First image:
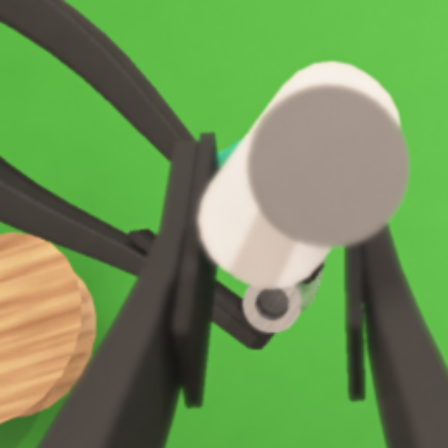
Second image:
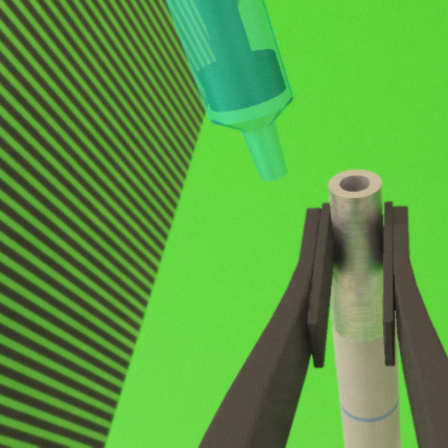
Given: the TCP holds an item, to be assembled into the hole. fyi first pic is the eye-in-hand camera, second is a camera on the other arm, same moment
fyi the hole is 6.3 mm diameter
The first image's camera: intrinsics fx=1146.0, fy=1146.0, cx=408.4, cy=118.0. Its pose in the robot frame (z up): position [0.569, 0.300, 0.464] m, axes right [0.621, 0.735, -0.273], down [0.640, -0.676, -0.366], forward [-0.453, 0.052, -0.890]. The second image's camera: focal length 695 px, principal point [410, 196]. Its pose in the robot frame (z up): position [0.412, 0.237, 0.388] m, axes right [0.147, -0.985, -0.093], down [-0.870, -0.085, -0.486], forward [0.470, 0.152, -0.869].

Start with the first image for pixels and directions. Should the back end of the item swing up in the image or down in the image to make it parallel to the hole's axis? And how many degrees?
4° down

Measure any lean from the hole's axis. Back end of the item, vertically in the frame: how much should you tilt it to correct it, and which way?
4°, down

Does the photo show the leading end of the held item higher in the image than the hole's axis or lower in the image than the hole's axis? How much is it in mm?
20.4 mm higher

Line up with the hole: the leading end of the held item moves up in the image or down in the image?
Down

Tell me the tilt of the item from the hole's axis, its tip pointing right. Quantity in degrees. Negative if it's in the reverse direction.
-14

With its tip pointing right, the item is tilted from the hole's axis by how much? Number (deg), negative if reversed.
-14

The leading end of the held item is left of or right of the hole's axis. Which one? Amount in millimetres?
7.5 mm left
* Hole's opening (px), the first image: [272, 303]
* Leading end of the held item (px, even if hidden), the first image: [224, 197]
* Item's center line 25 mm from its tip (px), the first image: [244, 191]
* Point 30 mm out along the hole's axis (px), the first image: [258, 328]
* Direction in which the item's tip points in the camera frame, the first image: [-0.28, 0.10, 0.95]
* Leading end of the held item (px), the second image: [274, 175]
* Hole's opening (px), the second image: [354, 183]
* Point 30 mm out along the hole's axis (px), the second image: [345, 42]
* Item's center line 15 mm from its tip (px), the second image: [246, 92]
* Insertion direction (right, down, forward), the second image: [0.01, 0.83, 0.55]
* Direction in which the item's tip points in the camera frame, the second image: [0.22, 0.88, 0.42]
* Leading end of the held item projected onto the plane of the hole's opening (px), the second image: [283, 238]
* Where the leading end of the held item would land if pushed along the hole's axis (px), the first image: [232, 194]

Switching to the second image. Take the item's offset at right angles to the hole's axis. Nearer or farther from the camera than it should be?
nearer

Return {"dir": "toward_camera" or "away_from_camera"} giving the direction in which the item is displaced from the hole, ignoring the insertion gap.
{"dir": "toward_camera"}
